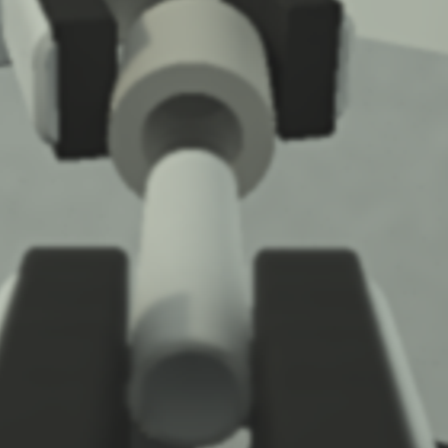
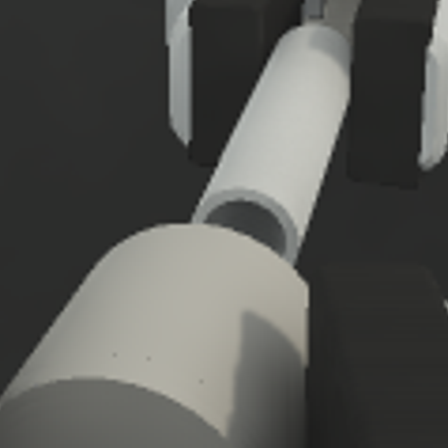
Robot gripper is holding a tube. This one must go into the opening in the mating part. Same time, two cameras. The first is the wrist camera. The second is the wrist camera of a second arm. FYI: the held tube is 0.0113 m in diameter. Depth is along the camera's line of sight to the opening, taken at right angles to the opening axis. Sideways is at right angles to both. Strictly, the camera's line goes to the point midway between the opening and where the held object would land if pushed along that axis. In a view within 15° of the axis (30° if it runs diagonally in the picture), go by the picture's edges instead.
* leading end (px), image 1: (191, 192)
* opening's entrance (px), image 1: (191, 140)
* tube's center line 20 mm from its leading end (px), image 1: (191, 259)
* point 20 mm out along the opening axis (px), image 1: (191, 207)
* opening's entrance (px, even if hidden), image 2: (200, 348)
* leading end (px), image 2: (244, 238)
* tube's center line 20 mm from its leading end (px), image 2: (277, 155)
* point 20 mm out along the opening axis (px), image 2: (243, 259)
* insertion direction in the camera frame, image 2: [-0.26, 0.25, -0.93]
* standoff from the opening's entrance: 20.2 mm
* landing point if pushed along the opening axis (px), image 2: (200, 325)
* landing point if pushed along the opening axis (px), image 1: (192, 126)

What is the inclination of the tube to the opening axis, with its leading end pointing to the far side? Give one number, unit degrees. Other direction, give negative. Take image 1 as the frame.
6

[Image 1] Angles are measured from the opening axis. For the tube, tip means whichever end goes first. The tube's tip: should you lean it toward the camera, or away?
toward

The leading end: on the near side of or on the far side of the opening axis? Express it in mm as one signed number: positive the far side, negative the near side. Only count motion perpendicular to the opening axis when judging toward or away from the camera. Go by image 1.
-2.1

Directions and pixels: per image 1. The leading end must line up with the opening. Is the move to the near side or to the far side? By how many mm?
far side, 2.1 mm
